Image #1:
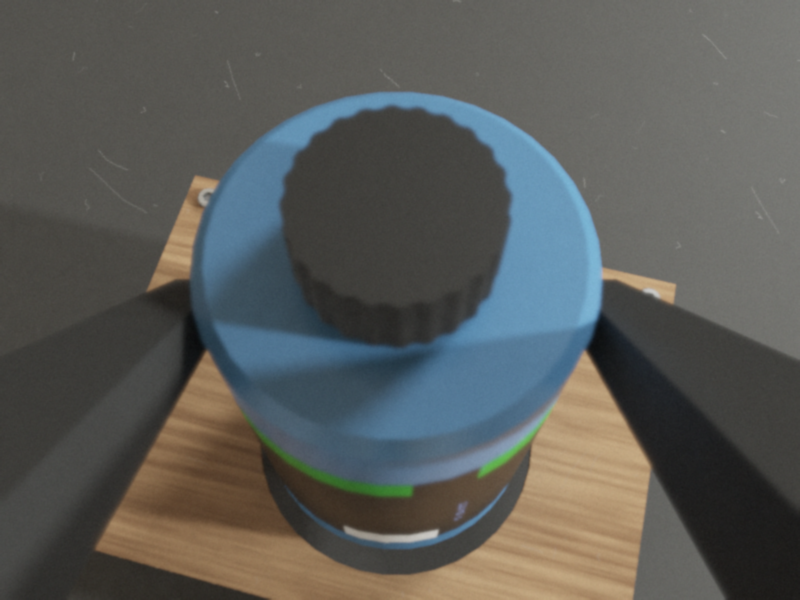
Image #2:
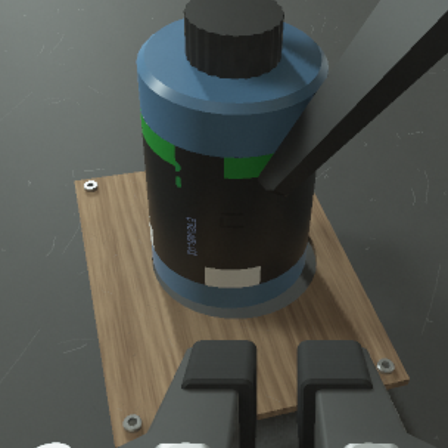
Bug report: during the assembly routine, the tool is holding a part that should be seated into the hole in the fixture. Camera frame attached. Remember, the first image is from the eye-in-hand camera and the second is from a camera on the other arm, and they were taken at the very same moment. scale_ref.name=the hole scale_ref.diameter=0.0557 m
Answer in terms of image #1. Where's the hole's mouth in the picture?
[395, 433]
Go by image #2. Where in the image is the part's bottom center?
[229, 253]
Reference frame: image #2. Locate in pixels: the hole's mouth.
[235, 255]
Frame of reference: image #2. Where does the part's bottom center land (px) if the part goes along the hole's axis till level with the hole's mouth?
[229, 257]
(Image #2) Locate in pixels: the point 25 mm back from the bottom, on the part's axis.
[230, 197]
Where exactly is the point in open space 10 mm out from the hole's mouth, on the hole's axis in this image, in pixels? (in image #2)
[235, 233]
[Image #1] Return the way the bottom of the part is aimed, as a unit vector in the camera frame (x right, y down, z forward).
[0.00, 0.40, 0.91]
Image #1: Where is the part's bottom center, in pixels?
[396, 421]
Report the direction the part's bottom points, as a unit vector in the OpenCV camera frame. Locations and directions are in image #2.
[-0.06, 0.74, 0.68]
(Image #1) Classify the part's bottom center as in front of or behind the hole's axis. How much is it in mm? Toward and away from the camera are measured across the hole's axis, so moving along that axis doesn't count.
behind, 2 mm
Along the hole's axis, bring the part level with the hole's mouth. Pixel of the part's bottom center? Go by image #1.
[396, 423]
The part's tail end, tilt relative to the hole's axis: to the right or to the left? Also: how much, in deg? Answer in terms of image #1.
0°
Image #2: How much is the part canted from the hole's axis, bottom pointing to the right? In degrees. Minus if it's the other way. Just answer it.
0
